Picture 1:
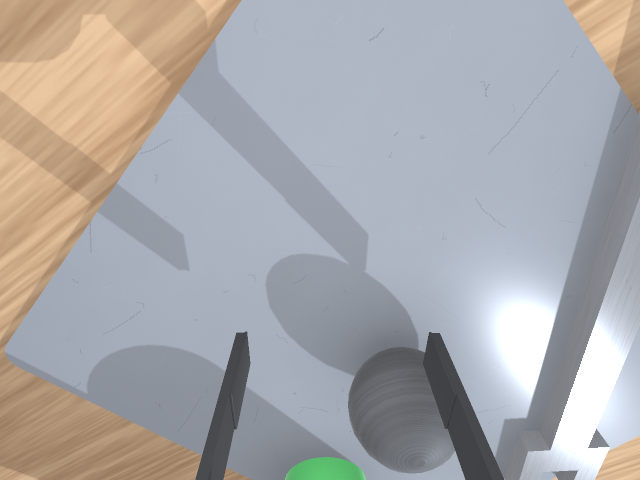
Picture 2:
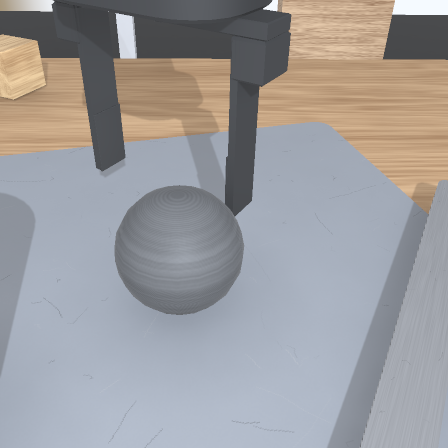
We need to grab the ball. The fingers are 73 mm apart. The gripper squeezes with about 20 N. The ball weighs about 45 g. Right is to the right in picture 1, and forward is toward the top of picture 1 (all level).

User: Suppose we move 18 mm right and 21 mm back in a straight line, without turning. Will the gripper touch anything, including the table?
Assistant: Yes
